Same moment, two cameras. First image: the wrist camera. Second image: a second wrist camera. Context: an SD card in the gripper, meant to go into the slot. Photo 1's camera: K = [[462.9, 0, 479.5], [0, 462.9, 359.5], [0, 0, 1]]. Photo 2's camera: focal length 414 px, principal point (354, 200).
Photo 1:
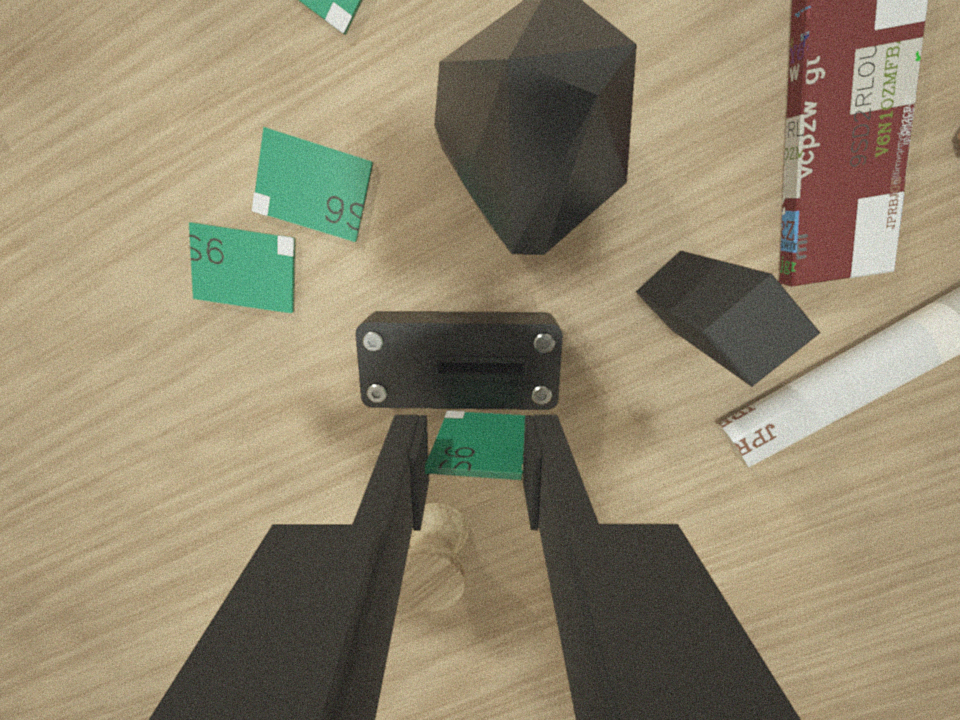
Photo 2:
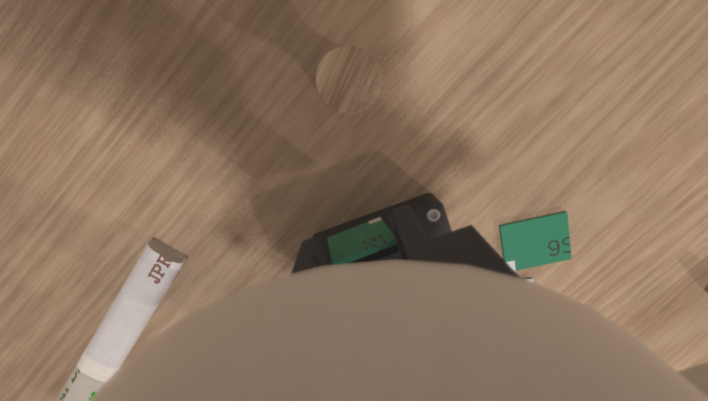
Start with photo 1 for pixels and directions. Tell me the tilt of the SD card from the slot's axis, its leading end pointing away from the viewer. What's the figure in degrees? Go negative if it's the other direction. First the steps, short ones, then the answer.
If it were straight, the SD card would be seen about 26° from end-on
It's seen about 27° from end-on
Its rear end leans 27 - 26 = 1° away from the viewer, so its leading end points toward the viewer
=> -1
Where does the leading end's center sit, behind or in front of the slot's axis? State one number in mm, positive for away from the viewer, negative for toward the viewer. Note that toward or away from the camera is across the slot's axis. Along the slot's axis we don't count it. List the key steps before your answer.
Photo 1: leading end at (485, 415), slot at (480, 368)
Photo 2: leading end at (354, 229), slot at (370, 257)
Let g be the gap along the axis, d the offset away from photo 1's camera, and s the offset to the right in photo 1
s ≈ 2.1 mm
In photo 1 it looks 14.4 mm out along the axis: 0.34 g + 0.94 d - 0.02 s = 14.4
In photo 2 it looks -12.9 mm out along the axis: 0.37 g - 0.92 d + 0.14 s = -12.9
Solving: g = 1.3 mm, d = 14.9 mm
=> 14.9
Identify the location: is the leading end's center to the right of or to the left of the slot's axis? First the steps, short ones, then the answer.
Leading end at (485, 415), slot at (480, 368)
Gap along the axis ≈ 1.3 mm
Pushed straight in, it lands at (485, 413)
Its miss has a component of 7.0 px to the right
Scale that way ≈ 3.28 px/mm
Offset = 7.0 / 3.28 = 2.1 mm
=> right
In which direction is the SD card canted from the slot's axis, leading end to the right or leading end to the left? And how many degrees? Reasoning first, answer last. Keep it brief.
Leading end at (485, 415)
30 mm back along its center line: (473, 469)
If it were straight, that would be at (485, 469)
The difference has a component of 11.6 px to the left
At about 4.05 px/mm, that's 11.6 / 4.05 = 2.9 mm
Its rear end leans asin(2.9 / 30) = 6° that way, so its leading end points to the right
=> 6° right
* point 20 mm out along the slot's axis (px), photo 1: (479, 395)
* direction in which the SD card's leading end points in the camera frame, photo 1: [0.11, -0.33, 0.94]
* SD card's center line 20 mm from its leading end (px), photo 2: (360, 243)
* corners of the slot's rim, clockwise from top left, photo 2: (341, 263), (396, 243), (399, 251), (344, 271)
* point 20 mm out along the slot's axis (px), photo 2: (373, 276)
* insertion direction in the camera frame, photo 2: [-0.03, -0.24, 0.97]
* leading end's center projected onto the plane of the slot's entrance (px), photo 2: (354, 228)
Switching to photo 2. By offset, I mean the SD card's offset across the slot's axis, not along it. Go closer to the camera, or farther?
Farther.
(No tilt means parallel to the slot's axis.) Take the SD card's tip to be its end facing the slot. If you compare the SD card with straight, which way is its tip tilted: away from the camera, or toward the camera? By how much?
Away from the camera, 2 degrees
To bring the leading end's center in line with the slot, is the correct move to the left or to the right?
right
